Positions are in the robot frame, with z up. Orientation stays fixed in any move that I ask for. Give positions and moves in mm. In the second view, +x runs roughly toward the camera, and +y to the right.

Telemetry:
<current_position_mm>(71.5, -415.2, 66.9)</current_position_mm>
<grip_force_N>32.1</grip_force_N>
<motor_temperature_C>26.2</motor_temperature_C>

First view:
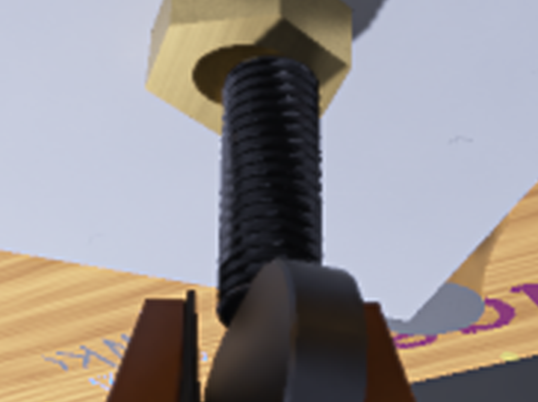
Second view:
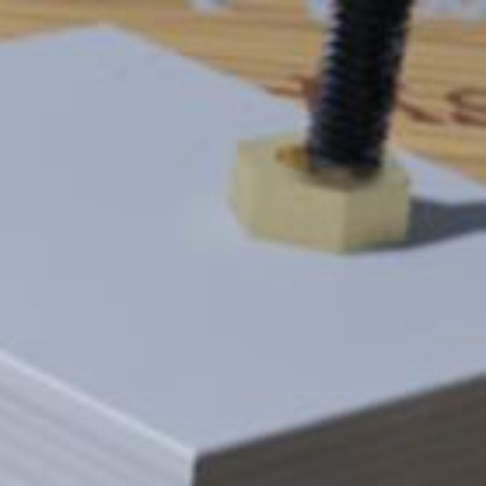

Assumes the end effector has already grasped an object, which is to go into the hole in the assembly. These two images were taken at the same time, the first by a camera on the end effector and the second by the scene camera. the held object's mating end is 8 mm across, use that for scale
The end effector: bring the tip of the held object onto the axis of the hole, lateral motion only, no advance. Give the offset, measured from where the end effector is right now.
(-1.2, -1.7, 0.0)
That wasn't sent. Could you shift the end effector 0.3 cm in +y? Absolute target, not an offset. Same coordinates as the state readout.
(71.5, -412.2, 66.9)
